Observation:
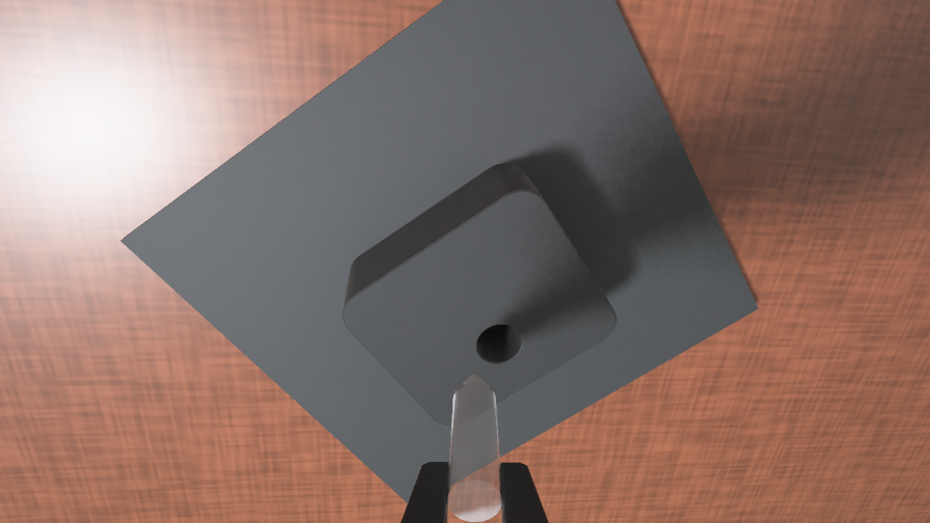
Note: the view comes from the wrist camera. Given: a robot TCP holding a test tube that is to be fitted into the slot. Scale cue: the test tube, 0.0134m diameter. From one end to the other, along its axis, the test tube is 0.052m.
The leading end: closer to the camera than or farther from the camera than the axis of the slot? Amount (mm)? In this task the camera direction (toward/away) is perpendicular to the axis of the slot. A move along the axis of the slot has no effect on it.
4.5 mm closer

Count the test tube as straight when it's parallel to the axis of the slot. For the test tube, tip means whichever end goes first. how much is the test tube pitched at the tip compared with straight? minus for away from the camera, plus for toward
-6°

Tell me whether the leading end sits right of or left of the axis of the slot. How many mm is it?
11.4 mm left

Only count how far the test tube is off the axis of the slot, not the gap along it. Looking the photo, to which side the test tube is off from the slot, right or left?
Left
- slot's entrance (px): (499, 344)
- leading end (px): (474, 378)
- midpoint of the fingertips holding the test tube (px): (474, 471)
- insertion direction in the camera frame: [-0.11, -0.43, 0.90]
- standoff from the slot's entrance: 21.3 mm
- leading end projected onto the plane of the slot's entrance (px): (467, 342)
